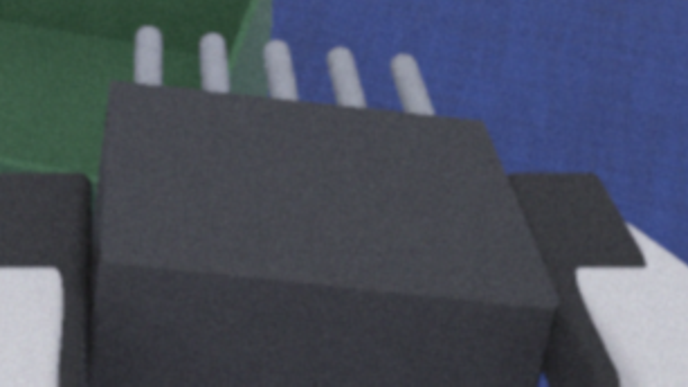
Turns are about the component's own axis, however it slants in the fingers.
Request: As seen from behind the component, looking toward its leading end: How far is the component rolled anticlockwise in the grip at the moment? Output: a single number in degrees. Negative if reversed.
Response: -7

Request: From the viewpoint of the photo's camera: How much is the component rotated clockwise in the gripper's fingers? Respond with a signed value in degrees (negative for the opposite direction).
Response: +7
